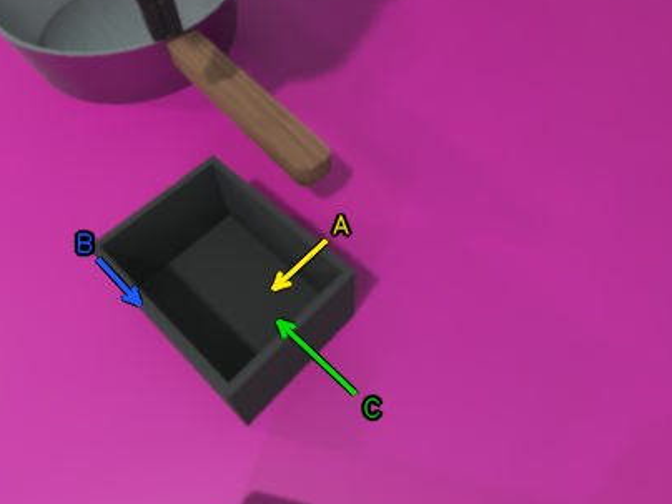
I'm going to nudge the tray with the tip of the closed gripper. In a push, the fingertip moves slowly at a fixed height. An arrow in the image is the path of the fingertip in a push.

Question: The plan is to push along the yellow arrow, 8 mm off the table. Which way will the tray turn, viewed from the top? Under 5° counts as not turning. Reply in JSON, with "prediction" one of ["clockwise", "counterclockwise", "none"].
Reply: {"prediction": "clockwise"}
